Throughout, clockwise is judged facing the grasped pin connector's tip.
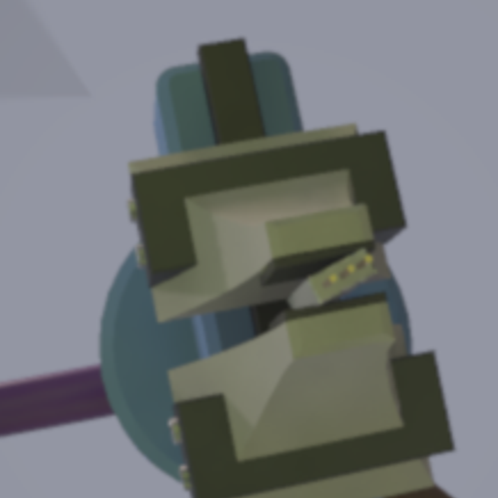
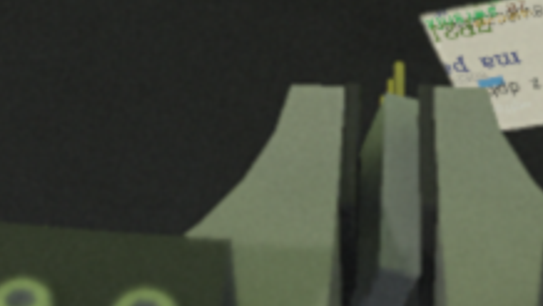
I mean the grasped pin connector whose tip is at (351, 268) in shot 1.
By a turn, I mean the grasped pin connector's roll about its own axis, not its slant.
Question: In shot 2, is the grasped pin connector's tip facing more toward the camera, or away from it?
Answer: Away
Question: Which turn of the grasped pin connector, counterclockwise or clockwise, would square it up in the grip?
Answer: Clockwise
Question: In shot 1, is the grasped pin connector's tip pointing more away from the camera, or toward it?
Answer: Toward
